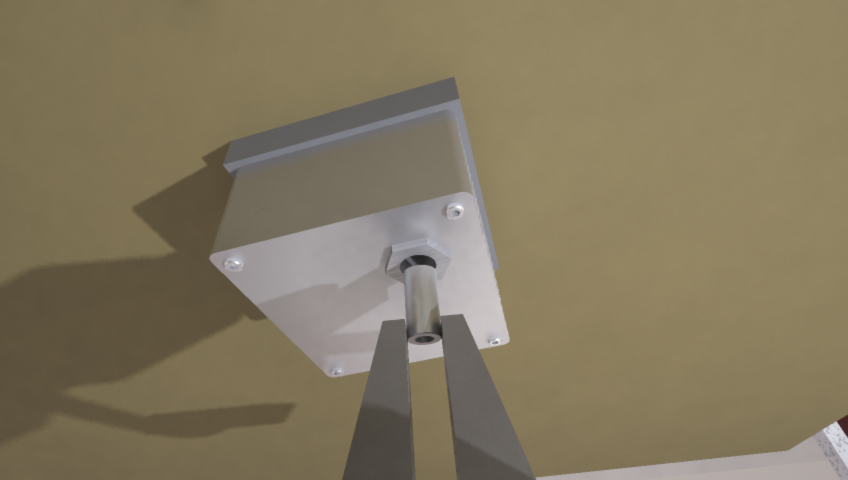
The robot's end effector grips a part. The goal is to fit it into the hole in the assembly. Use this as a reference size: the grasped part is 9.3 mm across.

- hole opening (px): (418, 266)
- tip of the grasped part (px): (419, 272)
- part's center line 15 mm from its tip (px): (423, 322)
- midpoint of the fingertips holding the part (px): (423, 325)
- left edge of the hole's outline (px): (399, 268)
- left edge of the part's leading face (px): (403, 274)
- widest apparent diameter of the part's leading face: 32 px
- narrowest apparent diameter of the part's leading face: 15 px
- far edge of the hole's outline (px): (419, 277)
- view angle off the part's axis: 62.5 degrees
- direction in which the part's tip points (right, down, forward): [-0.07, -0.85, 0.53]
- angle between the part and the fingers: 10.1 degrees
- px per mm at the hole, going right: 3.5
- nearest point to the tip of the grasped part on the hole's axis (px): (418, 273)
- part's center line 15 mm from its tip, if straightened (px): (423, 318)
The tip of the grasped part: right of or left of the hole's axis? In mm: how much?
0 mm
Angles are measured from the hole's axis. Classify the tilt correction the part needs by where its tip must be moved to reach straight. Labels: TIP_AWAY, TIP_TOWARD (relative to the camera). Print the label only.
TIP_AWAY
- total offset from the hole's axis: 0 mm
